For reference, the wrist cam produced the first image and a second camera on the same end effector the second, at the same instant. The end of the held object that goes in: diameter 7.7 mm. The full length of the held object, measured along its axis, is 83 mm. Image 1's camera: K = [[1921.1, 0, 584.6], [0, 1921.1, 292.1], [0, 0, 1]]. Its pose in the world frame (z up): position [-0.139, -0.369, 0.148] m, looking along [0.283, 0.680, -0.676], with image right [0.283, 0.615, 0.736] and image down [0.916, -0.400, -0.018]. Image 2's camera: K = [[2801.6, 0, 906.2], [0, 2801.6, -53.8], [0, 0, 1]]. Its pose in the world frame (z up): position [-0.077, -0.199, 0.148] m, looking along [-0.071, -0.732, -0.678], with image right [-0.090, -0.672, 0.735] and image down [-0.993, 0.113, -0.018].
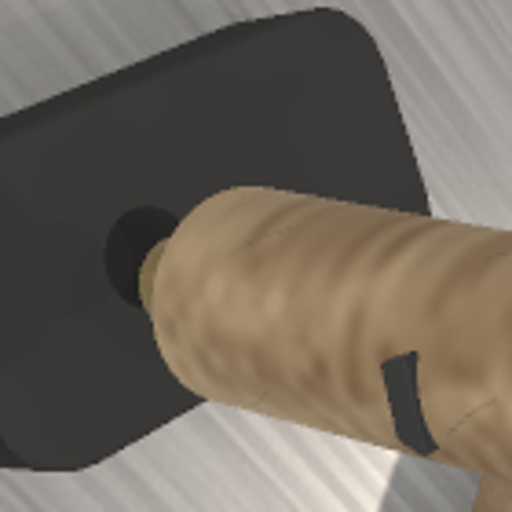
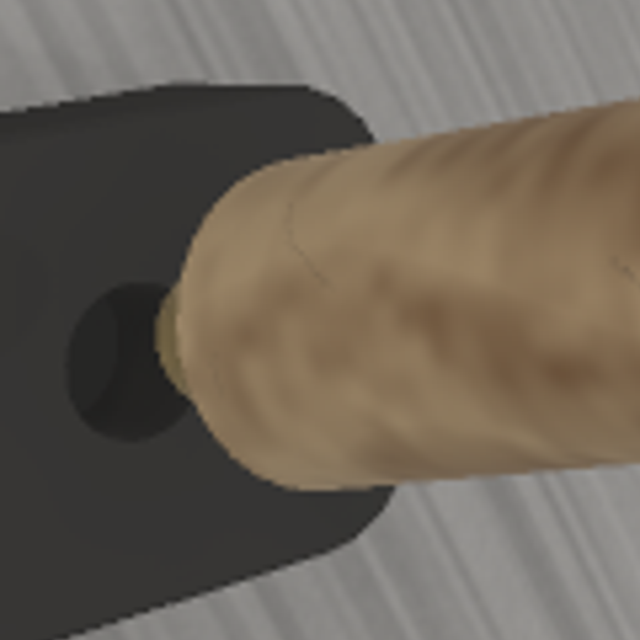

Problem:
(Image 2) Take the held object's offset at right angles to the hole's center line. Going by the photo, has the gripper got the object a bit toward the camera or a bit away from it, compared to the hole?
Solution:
A bit away from the camera, 1 mm.
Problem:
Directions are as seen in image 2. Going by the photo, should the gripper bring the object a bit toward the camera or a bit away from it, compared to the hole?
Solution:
A bit toward the camera, 1 mm.
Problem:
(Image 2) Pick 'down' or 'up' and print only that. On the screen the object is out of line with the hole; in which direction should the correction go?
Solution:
down
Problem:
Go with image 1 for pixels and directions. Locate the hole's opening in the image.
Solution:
(149, 257)
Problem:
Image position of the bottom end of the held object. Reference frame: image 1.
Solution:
(177, 280)
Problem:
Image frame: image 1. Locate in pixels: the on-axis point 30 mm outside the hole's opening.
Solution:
(387, 245)
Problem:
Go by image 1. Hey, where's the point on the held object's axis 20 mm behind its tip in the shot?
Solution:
(334, 315)
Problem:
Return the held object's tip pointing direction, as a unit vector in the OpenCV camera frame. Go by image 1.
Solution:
[-0.73, -0.14, 0.67]
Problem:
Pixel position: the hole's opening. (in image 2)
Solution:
(136, 361)
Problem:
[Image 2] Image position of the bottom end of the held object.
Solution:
(214, 336)
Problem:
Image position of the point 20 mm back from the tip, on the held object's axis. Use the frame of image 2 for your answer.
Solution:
(454, 304)
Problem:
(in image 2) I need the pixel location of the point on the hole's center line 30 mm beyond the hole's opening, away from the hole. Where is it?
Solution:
(481, 413)
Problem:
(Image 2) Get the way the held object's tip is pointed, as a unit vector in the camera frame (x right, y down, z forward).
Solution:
[-0.75, 0.17, 0.64]
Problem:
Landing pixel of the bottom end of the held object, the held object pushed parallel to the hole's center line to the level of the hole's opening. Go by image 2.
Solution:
(160, 328)
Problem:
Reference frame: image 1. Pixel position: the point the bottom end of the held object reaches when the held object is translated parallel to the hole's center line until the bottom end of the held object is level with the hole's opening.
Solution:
(140, 281)
